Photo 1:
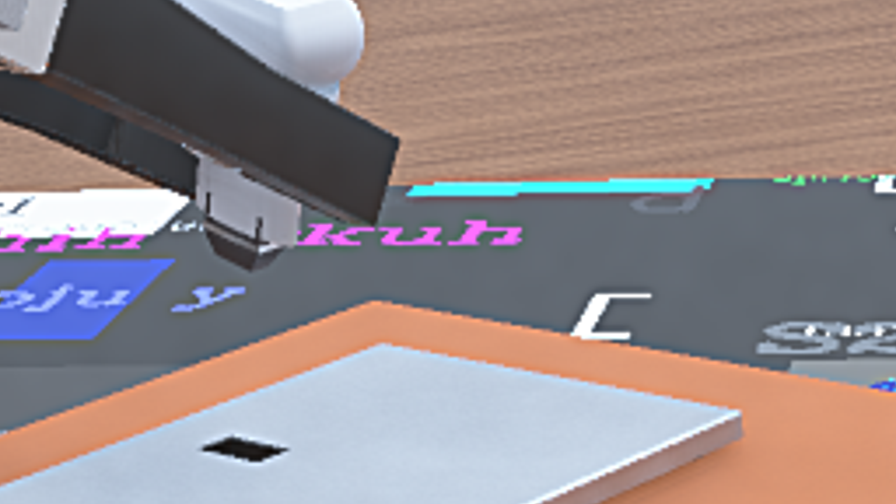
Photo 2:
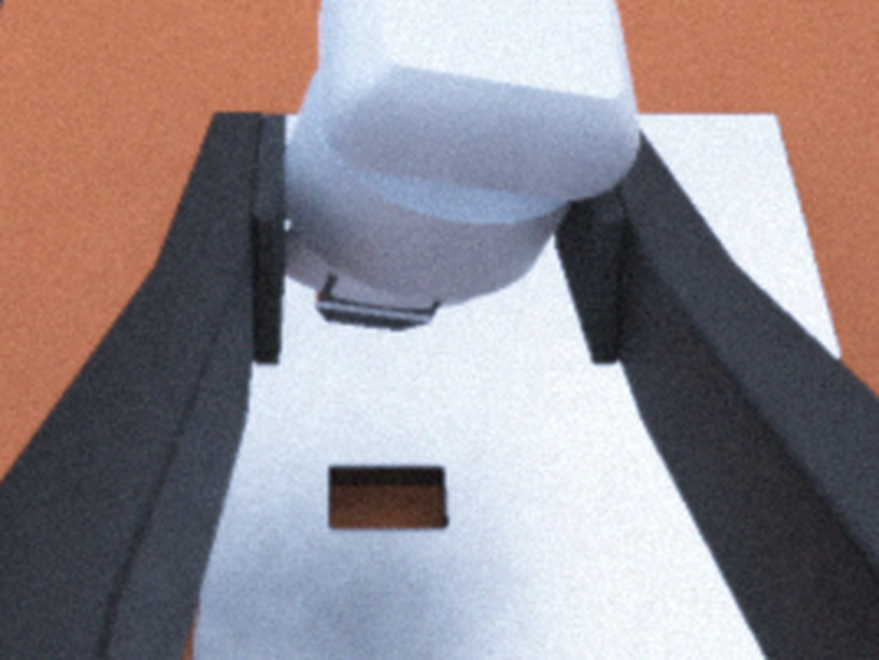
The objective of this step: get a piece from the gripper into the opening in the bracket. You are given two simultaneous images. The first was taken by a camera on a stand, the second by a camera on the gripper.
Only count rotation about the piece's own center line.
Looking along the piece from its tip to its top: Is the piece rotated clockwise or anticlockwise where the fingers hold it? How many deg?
Clockwise, 0.1°

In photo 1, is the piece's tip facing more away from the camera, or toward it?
Away

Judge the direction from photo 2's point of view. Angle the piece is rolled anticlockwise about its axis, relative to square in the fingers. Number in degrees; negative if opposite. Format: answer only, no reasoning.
0.1
